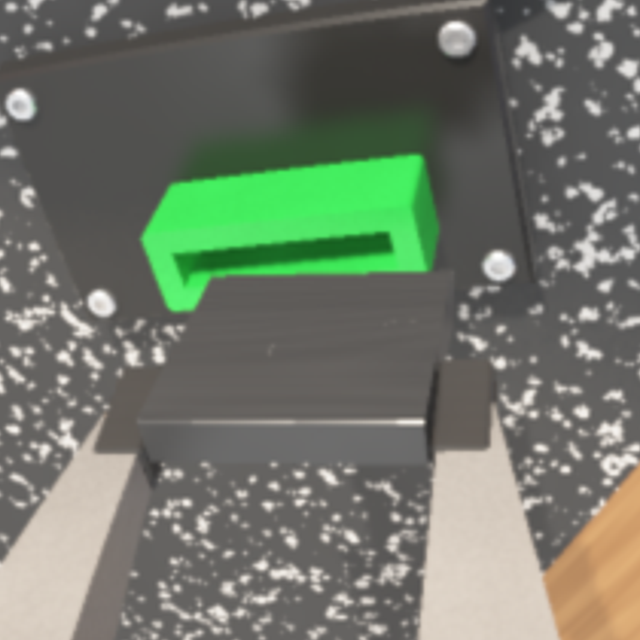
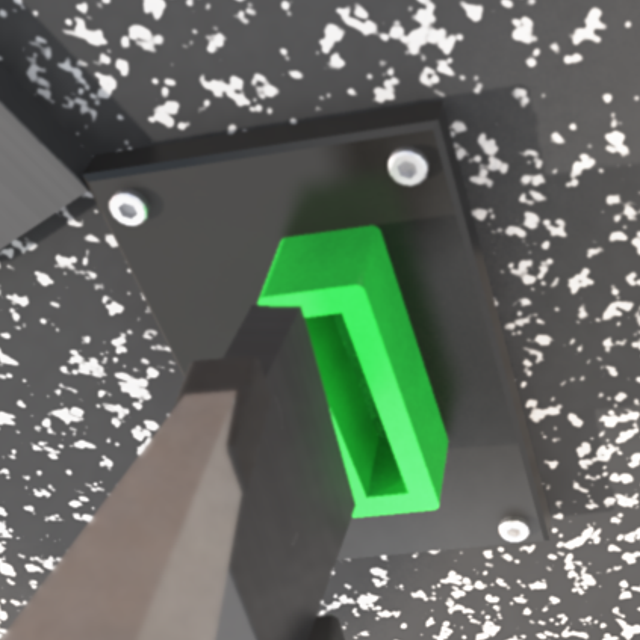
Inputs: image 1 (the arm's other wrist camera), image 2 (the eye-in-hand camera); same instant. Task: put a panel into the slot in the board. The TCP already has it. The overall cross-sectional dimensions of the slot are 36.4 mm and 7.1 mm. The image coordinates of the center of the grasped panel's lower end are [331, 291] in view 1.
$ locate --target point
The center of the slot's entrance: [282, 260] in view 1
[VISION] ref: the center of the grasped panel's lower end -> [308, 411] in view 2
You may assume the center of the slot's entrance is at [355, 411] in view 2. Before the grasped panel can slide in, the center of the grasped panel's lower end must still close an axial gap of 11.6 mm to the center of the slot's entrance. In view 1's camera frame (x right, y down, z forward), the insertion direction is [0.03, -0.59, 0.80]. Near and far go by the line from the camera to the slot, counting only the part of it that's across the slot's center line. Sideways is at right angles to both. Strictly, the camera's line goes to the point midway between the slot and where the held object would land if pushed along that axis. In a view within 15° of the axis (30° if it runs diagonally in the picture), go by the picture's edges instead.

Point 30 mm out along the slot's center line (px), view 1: [236, 388]
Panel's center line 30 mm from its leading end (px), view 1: [288, 418]
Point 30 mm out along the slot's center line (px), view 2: [318, 564]
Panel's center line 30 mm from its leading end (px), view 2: [234, 578]
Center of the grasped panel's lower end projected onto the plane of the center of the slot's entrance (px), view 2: [323, 357]
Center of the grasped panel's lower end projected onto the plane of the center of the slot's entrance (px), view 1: [345, 246]
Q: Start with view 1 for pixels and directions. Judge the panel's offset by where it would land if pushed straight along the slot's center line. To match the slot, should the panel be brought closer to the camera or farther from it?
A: Farther
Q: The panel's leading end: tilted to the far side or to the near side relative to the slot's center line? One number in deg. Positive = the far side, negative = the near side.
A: +5
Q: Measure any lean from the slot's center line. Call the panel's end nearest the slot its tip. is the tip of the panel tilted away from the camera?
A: yes
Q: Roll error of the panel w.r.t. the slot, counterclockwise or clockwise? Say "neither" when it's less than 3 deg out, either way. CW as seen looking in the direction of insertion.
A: Clockwise
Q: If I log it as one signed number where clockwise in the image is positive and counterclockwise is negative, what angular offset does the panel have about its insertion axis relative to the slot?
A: 5°
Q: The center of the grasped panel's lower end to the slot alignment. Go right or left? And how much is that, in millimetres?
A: Left, 9 mm
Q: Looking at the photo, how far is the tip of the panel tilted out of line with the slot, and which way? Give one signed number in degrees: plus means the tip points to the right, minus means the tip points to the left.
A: 2°
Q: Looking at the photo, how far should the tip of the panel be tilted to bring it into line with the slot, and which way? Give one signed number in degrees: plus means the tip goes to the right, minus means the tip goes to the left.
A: -2°
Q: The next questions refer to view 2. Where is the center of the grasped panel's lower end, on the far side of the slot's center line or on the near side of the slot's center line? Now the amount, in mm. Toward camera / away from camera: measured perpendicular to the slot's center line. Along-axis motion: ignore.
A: Near side, 9 mm
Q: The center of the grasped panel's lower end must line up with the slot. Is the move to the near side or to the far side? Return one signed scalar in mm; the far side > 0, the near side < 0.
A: +9
